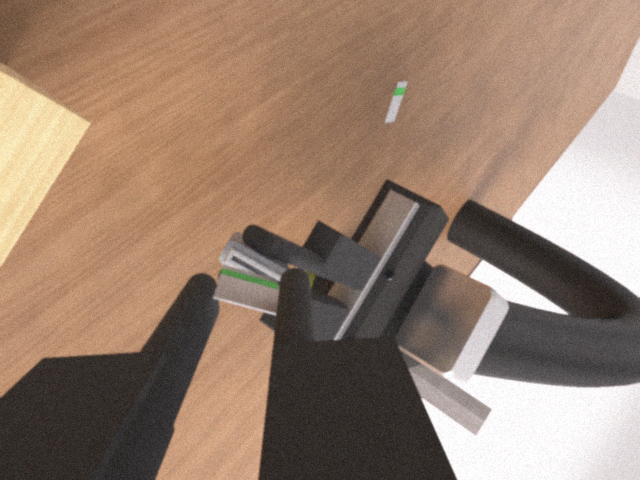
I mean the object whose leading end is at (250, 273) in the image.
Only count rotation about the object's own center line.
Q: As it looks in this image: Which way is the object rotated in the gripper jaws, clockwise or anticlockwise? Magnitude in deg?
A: clockwise, 20.6°

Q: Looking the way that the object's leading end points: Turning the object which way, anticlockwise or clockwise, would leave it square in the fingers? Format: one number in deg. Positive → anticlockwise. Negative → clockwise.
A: 20.6
